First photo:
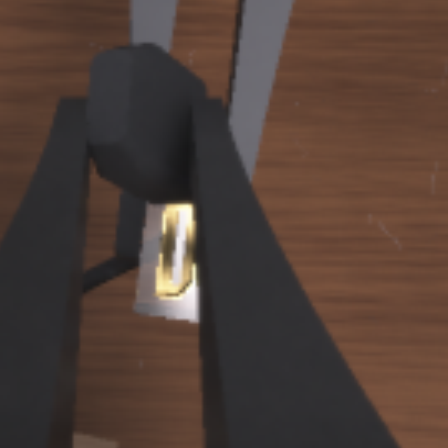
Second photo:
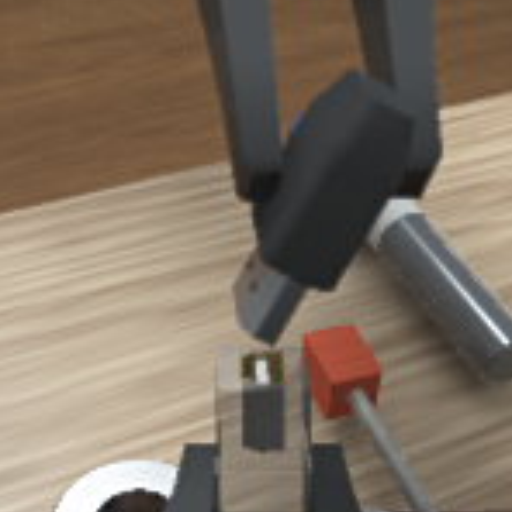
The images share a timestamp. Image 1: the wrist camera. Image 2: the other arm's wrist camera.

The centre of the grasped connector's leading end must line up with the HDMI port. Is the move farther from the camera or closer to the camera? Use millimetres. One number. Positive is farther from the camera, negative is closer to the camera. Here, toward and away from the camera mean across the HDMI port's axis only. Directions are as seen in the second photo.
13.6
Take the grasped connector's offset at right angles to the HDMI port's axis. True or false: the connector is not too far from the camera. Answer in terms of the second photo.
True
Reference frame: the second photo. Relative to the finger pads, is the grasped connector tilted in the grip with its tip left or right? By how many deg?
Left, 27 degrees
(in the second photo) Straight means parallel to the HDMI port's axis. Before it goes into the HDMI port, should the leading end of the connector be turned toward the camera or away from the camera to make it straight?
toward
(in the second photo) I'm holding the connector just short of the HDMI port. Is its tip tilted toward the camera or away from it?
Away from the camera.
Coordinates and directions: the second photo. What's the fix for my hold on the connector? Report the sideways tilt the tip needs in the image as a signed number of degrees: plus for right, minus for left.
29°
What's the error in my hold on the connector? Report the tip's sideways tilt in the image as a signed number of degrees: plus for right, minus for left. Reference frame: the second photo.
-29°
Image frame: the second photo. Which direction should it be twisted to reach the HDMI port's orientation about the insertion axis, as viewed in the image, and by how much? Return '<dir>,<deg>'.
clockwise,7
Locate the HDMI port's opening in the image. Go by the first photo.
(180, 247)
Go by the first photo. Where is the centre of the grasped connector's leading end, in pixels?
(203, 158)
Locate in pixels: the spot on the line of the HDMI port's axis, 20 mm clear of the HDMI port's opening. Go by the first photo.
(184, 251)
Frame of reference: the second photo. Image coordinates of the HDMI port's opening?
(261, 366)
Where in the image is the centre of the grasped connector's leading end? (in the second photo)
(250, 313)
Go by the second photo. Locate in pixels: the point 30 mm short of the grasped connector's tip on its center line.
(381, 93)
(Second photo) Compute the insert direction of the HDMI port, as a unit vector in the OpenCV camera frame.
[0.00, 0.99, 0.14]
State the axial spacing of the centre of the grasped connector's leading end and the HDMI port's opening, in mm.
10.2 mm
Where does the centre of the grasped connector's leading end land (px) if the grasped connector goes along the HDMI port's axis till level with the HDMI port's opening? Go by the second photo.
(251, 397)
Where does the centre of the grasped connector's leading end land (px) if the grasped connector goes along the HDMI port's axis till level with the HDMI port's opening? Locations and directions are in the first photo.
(199, 161)
